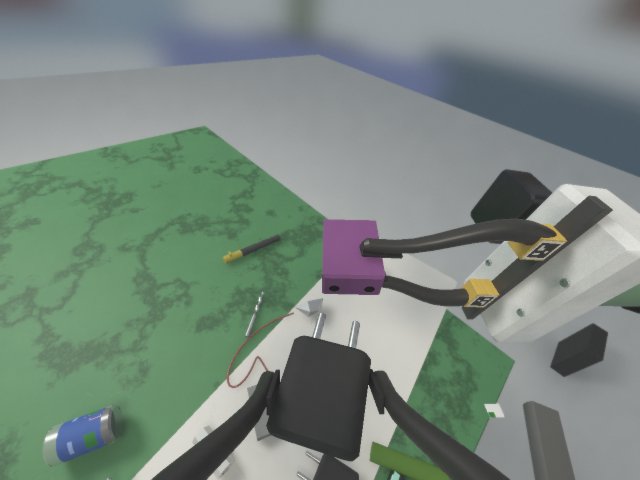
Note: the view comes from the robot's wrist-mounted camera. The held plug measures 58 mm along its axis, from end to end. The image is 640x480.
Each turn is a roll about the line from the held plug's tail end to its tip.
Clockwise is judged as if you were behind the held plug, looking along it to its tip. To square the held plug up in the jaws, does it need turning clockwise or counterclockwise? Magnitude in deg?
clockwise, 0.1°
